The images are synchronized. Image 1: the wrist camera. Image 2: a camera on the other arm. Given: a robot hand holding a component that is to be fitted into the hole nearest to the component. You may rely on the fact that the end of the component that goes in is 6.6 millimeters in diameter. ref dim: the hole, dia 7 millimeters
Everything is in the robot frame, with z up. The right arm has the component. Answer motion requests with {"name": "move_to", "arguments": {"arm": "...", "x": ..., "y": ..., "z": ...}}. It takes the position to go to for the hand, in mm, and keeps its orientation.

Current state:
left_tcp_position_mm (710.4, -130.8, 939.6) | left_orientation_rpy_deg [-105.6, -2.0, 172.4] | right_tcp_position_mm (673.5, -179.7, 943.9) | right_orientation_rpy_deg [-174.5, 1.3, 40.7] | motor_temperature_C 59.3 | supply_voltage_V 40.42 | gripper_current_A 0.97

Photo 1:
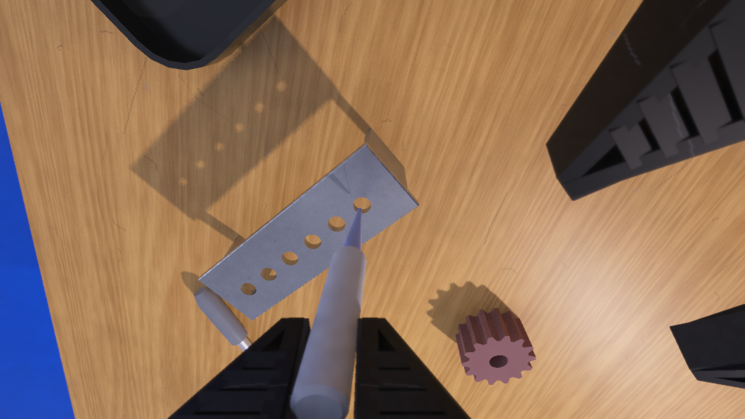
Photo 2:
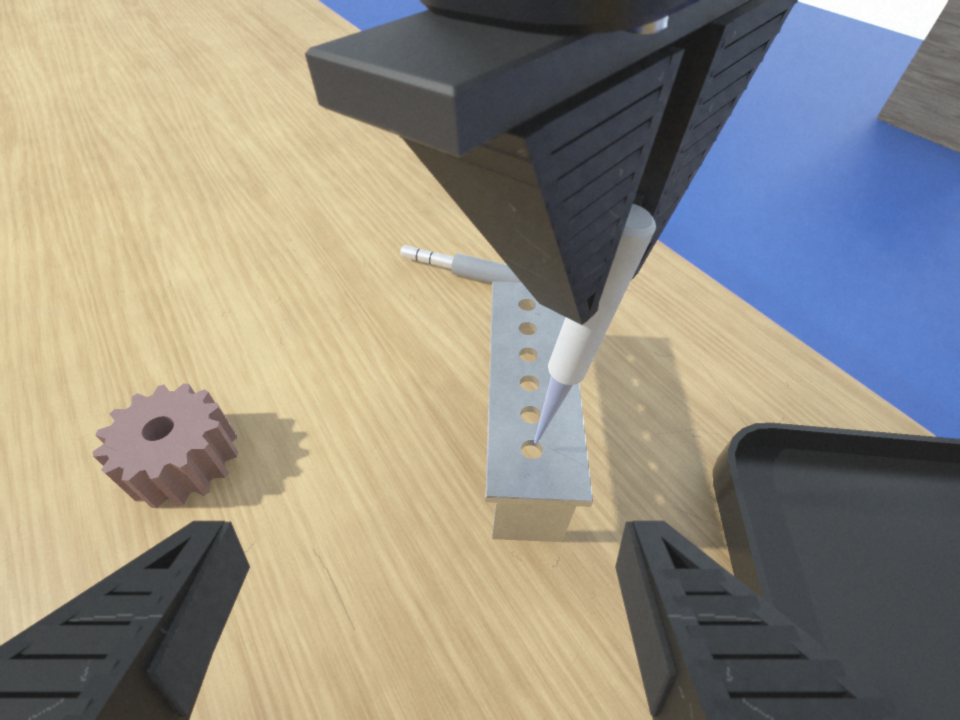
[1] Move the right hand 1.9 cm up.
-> {"name": "move_to", "arguments": {"arm": "right", "x": 673.5, "y": -179.7, "z": 962.9}}
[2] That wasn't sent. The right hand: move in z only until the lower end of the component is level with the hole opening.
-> {"name": "move_to", "arguments": {"arm": "right", "x": 673.5, "y": -179.7, "z": 939.6}}
